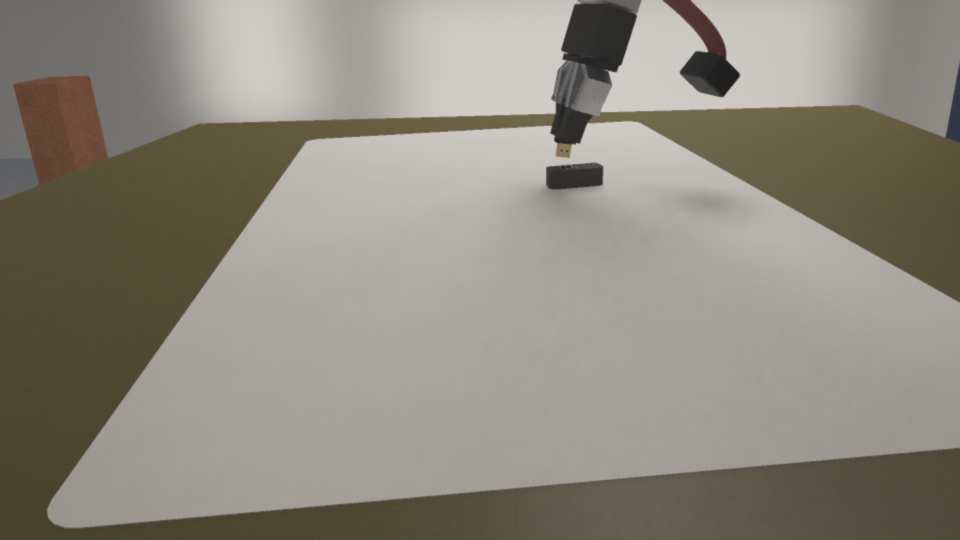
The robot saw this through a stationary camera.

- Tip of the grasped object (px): (562, 156)
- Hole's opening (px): (568, 167)
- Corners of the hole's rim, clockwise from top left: (560, 167), (574, 166), (576, 167), (561, 168)
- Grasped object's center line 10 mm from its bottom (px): (564, 145)
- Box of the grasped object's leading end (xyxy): [555, 155, 569, 158]
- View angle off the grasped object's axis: 79°
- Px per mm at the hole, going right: 1.2
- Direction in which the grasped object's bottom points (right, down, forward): [-0.13, 0.93, 0.35]
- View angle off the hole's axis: 77°
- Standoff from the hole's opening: 7.2 mm
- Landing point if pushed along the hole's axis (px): (562, 165)
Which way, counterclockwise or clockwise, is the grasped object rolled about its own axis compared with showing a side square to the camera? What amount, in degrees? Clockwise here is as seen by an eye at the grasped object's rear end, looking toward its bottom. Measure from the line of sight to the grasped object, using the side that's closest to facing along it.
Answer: Hard to tell from this view: probably between 8° counterclockwise and 41° counterclockwise. A closer look or another angle would help.
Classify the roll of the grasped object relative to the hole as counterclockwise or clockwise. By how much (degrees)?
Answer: Hard to tell from this view: somewhere between 17° clockwise and 16° counterclockwise. A closer look or another angle would help.
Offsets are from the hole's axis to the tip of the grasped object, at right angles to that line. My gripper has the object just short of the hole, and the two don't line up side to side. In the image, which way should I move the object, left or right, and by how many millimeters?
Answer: Right, 5.1 mm
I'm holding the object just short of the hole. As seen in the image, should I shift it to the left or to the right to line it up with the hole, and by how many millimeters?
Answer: To the right, 5.1 mm
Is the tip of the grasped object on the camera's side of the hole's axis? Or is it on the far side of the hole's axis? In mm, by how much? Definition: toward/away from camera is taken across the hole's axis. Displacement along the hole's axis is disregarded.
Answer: Can't tell exactly from this view: somewhere between 2.0 mm to the far side and 18.0 mm to the far side. A closer look or another angle would help.
